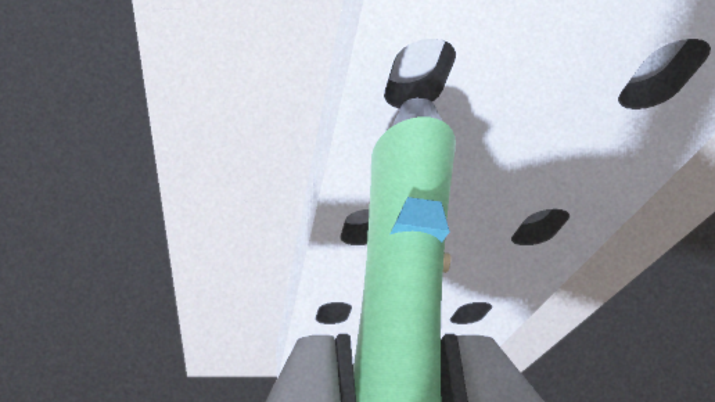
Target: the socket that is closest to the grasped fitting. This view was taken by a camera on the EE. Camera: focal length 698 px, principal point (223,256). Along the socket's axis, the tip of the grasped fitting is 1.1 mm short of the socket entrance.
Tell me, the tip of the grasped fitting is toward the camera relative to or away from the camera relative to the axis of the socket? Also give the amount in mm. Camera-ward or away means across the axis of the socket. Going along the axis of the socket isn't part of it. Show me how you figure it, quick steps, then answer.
Leading end at (414,114), socket at (418,76)
Gap along the axis ≈ 1.1 mm
Pushed straight in, it lands at (414,110)
Its miss has a component of 32.1 px away from the camera
Scale that way ≈ 3.14 px/mm
Offset = 32.1 / 3.14 = 10.2 mm
=> 10.2 mm away

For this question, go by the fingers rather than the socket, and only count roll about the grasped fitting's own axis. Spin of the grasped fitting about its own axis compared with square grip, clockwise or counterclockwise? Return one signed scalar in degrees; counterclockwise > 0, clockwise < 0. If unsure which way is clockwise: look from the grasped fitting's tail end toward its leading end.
1

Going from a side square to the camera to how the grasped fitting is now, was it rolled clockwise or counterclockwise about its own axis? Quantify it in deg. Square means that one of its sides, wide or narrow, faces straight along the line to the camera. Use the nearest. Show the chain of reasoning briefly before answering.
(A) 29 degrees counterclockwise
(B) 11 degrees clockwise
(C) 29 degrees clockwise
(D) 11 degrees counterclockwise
Across its leading end, its midline runs from (399,112) to (430,116)
Square to the camera, that would run from (398,114) to (431,114)
So it's rolled about 11° clockwise
=> B

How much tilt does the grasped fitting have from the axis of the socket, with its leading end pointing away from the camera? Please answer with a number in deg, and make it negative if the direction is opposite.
-3

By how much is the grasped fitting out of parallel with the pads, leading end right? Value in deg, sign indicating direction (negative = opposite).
9

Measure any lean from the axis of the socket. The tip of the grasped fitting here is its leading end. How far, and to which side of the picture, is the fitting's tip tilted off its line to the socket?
11° to the right
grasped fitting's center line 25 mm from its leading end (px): (406,223)
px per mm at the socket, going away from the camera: 3.3
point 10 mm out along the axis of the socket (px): (425,116)
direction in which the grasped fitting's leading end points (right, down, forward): [0.16, -0.92, 0.35]
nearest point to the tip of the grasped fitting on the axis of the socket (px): (419,80)
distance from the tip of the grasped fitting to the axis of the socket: 10.4 mm
